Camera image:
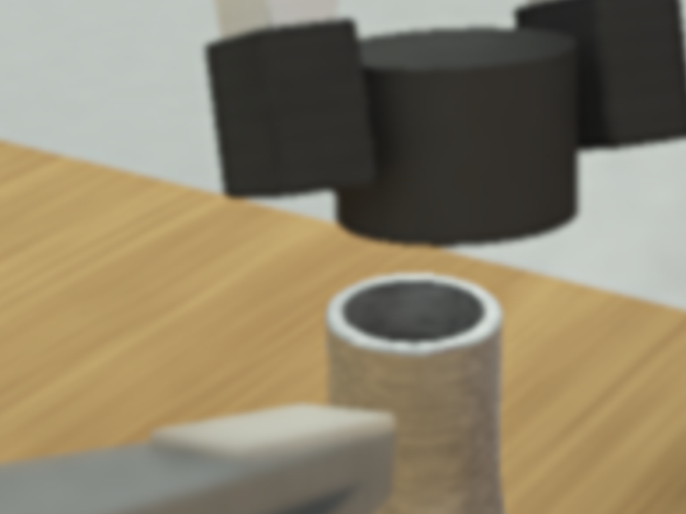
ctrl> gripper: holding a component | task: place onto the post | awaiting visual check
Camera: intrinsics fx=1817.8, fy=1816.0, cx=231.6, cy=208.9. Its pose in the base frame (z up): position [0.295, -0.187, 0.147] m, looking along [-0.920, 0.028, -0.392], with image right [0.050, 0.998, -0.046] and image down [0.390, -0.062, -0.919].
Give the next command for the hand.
Swing the component's top 9 degrees towards the camera, pivoting on its lower end. Move the component 5 mm left and 11 mm away from the camera. Then slide it straight on.

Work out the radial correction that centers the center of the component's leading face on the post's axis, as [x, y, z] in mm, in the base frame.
[-11.7, -2.9, 0.0]

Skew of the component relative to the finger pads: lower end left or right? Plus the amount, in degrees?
0 degrees

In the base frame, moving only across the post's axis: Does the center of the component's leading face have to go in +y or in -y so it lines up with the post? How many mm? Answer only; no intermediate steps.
-y, 3 mm

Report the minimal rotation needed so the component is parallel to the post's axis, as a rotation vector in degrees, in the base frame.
[-1, 9, 0]
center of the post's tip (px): [413, 310]
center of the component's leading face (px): [456, 215]
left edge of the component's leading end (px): [334, 219]
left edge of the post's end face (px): [325, 310]
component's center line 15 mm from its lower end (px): [451, 72]
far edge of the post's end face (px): [414, 272]
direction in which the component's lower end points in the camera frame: [0.06, 0.97, 0.24]
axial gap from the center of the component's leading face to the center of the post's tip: 16 mm
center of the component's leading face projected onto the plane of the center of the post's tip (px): [455, 356]
